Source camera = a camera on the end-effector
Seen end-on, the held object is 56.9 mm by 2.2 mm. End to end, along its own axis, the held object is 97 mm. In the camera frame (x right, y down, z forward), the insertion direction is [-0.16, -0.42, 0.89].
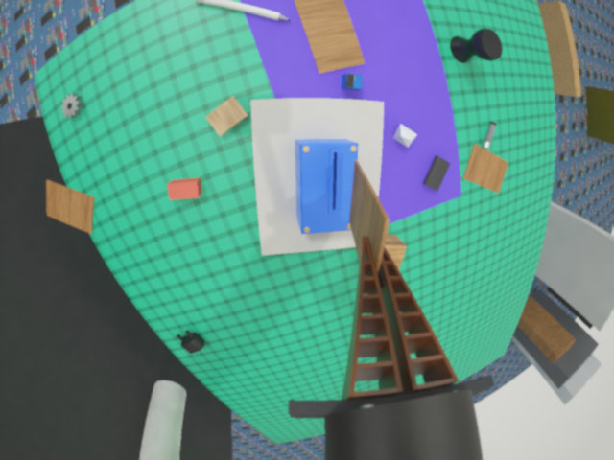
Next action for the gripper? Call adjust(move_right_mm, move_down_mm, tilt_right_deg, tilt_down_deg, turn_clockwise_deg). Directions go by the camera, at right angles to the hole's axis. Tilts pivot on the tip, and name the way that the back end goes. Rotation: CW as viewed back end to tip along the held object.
adjust(-7.0, 0.3, 9, -7, 0)
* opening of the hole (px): [334, 182]
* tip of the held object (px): [352, 191]
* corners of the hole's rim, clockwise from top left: [333, 152], [337, 152], [335, 210], [332, 210]
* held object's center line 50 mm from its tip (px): [363, 221]
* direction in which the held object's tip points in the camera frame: [0.01, -0.53, 0.85]
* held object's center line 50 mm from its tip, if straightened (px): [375, 212]
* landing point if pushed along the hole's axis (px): [341, 181]
